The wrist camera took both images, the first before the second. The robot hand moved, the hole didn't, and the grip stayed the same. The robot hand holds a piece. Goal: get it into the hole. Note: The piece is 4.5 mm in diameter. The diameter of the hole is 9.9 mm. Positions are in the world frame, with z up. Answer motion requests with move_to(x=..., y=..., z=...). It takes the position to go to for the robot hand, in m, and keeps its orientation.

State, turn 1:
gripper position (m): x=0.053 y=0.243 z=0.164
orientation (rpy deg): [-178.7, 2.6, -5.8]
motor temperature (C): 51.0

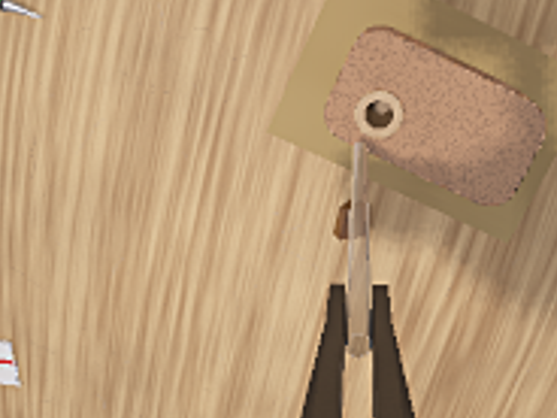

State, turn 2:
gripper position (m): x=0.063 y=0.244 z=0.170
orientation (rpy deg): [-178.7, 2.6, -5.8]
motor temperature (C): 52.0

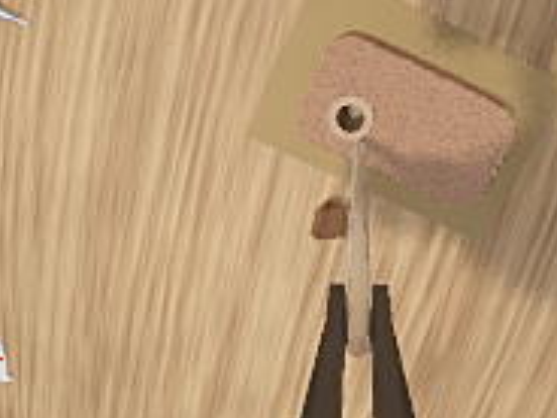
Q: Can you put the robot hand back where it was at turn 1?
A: move_to(x=0.053, y=0.243, z=0.164)
